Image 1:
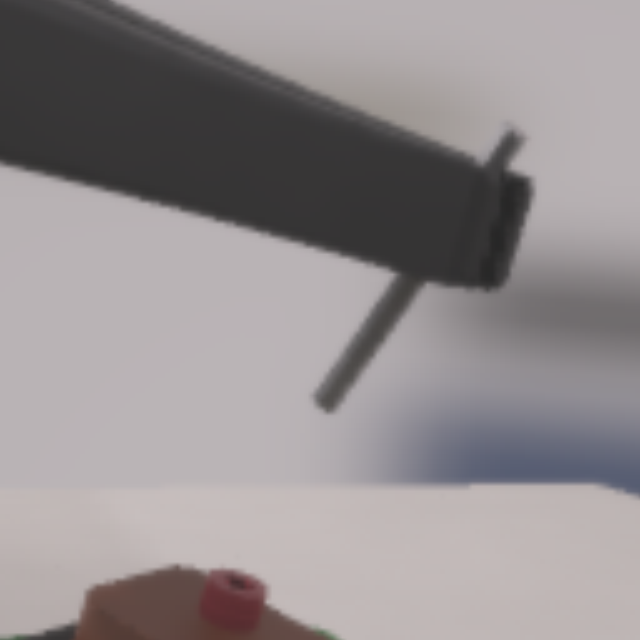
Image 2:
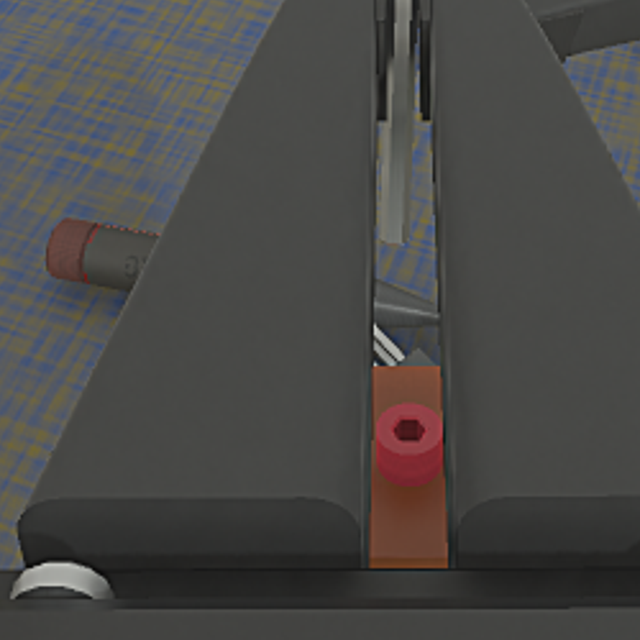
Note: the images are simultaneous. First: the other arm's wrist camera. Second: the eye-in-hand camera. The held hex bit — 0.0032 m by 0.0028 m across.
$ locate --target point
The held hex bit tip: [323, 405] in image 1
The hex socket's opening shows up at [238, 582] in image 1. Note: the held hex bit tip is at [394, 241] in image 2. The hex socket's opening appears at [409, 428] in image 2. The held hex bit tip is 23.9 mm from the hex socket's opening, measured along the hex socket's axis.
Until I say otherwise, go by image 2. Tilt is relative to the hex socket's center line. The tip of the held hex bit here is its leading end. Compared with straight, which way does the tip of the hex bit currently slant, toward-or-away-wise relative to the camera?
Toward the camera
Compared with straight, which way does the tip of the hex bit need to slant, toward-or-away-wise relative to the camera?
Away from the camera
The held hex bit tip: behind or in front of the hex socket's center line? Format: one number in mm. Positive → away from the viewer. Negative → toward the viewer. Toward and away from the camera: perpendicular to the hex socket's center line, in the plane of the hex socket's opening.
+3
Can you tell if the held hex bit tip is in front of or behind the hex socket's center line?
behind
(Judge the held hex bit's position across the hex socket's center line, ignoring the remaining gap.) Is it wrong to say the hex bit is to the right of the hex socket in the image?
Yes
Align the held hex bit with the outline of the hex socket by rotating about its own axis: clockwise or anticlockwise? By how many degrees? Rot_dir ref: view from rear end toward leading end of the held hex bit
Can't tell exactly from this view: probably between 22 degrees clockwise and 7 degrees anticlockwise. I'd look again from closer, or from another side.
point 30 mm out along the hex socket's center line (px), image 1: [313, 345]
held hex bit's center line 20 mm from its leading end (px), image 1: [421, 263]
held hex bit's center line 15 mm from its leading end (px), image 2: [399, 103]
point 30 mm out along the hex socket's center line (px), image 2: [407, 209]
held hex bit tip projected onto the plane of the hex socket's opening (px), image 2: [396, 410]
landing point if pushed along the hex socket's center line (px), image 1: [263, 590]
